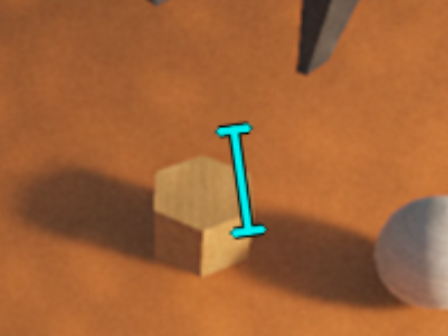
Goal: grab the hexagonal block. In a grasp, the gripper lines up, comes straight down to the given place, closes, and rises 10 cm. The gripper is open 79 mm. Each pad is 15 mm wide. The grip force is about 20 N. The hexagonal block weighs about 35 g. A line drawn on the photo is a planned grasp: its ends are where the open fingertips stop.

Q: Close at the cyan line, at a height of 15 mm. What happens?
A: A finger hits the hexagonal block on the way in.
